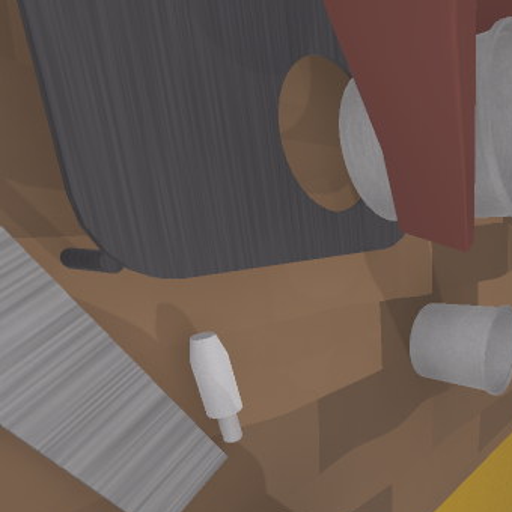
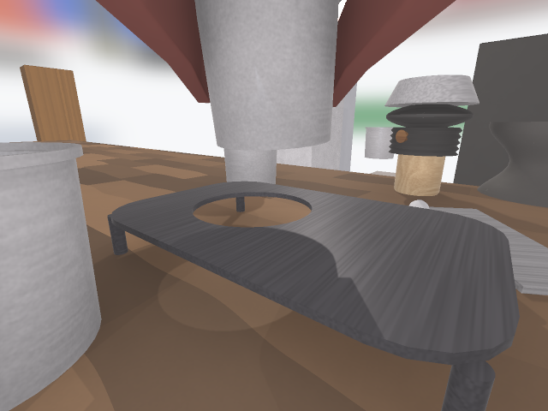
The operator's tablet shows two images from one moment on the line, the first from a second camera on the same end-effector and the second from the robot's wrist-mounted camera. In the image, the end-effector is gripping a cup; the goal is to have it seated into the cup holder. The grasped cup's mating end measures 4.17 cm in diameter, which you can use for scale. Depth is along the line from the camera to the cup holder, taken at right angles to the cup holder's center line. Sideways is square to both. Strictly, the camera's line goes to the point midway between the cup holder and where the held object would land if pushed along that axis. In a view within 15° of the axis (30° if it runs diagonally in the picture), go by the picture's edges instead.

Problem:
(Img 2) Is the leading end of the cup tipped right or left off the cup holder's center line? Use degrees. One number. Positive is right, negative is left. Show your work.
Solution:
Leading end at (273, 140)
30 mm back along its center line: (269, 49)
If it were straight, that would be at (273, 50)
The difference has a component of 4.5 px left
At about 2.96 px/mm, that's 4.5 / 2.96 = 1.5 mm
Its tail end leans asin(1.5 / 30) = 3° that way, so its leading end points right
Answer: 3
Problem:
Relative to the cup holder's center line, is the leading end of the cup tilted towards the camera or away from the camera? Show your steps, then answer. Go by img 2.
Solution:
If it were straight, the cup would be seen about 87° from end-on
It's seen about 82° from end-on
Its tail end leans 87 - 82 = 5° towards the camera, so its leading end points away from the camera
Answer: away
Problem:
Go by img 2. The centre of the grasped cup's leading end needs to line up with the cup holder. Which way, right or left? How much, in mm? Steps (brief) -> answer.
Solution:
Leading end at (273, 140), cup holder at (252, 206)
Gap along the axis ≈ 25.5 mm
Pushed straight in, it lands at (273, 206)
Its miss has a component of 20.7 px right
Scale that way ≈ 2.5 px/mm
Offset = 20.7 / 2.5 = 8.3 mm
Answer: 8.3 mm left
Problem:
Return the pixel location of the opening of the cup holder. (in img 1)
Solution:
(334, 137)
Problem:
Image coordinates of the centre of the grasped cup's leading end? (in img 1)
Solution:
(387, 149)
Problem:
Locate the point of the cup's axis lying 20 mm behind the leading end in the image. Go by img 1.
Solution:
(444, 139)
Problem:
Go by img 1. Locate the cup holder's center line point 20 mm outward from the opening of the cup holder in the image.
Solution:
(384, 134)
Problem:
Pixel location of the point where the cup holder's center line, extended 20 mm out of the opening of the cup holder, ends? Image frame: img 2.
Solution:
(251, 155)
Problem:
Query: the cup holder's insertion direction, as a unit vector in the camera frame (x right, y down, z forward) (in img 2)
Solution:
[0.00, 0.96, 0.29]
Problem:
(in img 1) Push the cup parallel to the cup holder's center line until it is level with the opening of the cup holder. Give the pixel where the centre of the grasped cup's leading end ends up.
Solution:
(322, 152)
